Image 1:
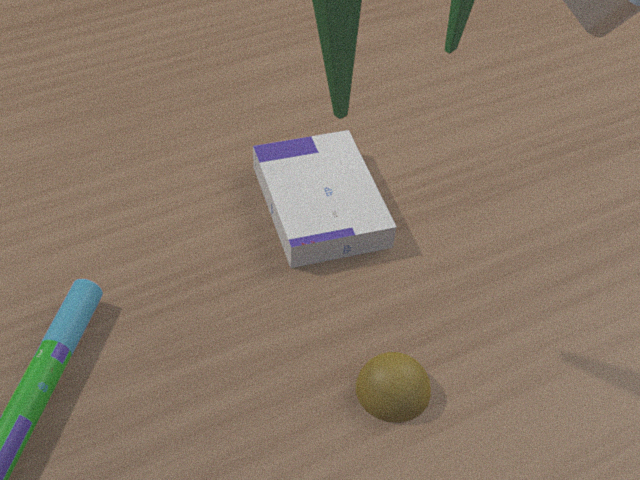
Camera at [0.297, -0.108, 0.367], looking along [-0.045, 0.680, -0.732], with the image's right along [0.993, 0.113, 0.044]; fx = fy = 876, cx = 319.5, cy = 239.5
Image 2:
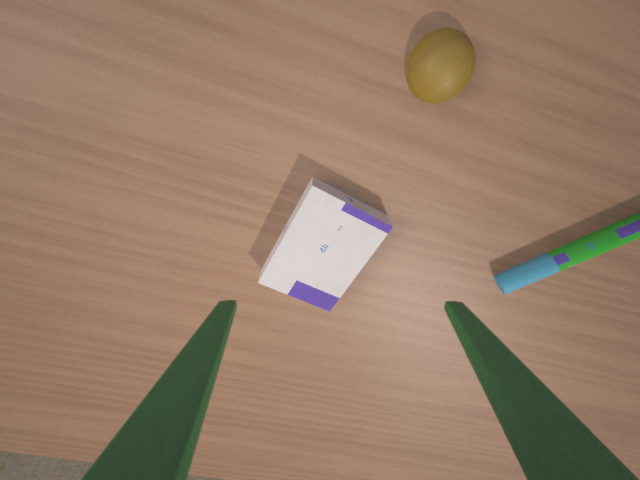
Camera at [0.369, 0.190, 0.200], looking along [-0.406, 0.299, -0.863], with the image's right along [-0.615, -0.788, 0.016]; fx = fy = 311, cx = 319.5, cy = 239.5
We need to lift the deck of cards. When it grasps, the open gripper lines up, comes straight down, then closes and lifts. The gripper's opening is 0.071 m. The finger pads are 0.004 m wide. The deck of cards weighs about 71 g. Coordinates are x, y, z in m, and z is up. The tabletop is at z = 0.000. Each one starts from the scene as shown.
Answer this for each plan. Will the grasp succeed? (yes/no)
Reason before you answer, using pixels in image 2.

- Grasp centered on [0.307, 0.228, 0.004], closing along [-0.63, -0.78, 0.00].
Open fingertips: [274, 184] and [381, 185]
Their height above the table: 0.004 m
Way in: clear.
The fingers overlap it by 0.013 m from their tips.
They only catch its edge, so the first finger pushes it aside.
Answer: no

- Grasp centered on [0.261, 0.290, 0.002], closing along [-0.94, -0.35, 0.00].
Open fingertips: [259, 255] and [338, 292]
Their height above the table: 0.002 m
Way in: clear.
The fingers overlap it by 0.015 m from their tips.
Width at the pads: 0.060 m
Once gripped, the pads press on it head-on.
Weight: about 71 g
Center of mass: [321, 249], 0.031 m horizontally from the middle of where it's gripped
The pads can hold that.
Answer: yes

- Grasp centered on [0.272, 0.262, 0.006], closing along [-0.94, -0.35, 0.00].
Open fingertips: [277, 227] and [360, 269]
Their height above the table: 0.006 m
Way in: clear.
The fingers overlap it by 0.011 m from their tips.
Width at the pads: 0.060 m
Once gripped, the pads press on it head-on.
Weight: about 71 g
Center of mass: [321, 249], 0.001 m horizontally from the middle of where it's gripped
The pads can hold that.
Answer: yes
